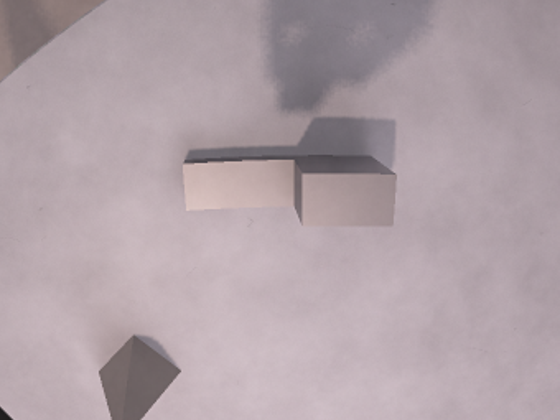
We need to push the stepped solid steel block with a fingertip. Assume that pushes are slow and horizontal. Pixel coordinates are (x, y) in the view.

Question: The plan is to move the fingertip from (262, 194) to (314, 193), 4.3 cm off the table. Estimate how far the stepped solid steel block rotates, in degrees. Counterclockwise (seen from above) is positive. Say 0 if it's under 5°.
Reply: 0
